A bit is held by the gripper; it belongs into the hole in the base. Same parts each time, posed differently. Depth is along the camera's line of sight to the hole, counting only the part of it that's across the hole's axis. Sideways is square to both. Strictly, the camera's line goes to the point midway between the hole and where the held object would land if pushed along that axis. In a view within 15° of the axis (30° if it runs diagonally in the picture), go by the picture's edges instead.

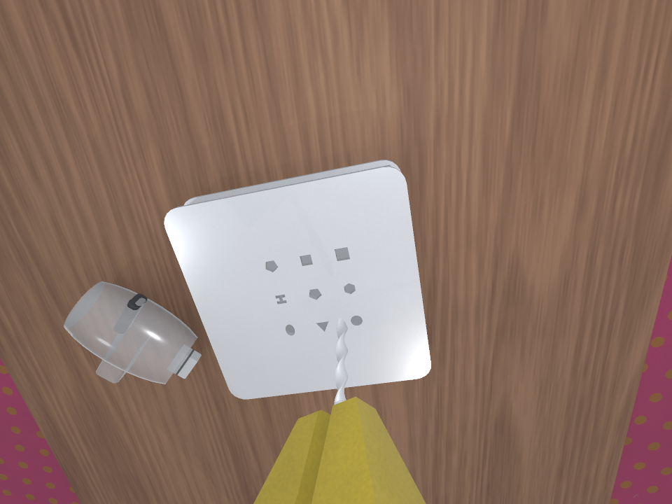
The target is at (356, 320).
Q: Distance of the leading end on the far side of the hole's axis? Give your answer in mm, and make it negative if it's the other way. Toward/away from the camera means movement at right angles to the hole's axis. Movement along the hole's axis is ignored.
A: -7
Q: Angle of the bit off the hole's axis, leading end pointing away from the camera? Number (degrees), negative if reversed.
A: -10
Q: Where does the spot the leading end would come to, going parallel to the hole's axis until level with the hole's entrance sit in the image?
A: (343, 303)

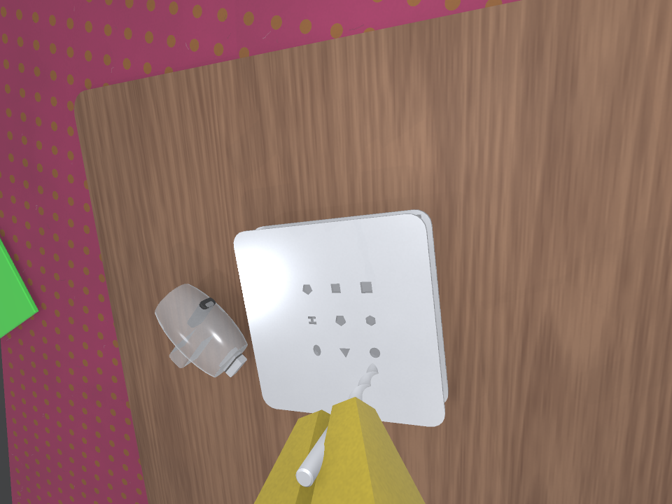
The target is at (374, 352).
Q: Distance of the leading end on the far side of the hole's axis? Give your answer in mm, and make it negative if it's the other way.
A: -8
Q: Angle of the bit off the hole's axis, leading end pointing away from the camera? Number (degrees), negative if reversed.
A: +7
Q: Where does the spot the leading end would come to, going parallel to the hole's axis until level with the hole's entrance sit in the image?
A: (389, 341)

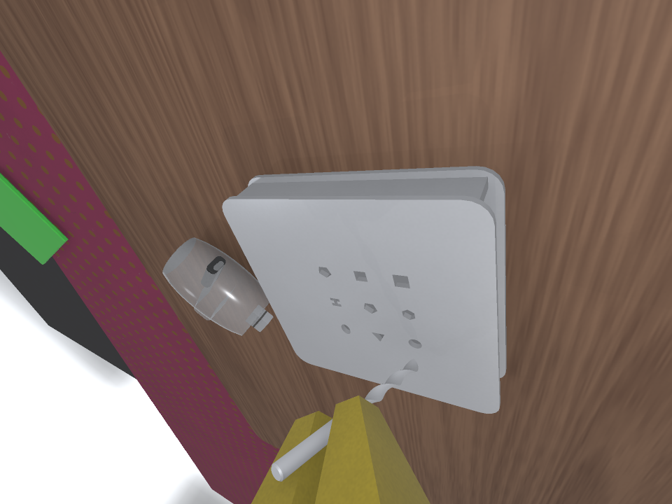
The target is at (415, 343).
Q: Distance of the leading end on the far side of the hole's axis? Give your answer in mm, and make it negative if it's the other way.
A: +3
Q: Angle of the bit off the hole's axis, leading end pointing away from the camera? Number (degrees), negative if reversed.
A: +21
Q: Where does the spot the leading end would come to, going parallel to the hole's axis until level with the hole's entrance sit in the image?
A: (420, 351)
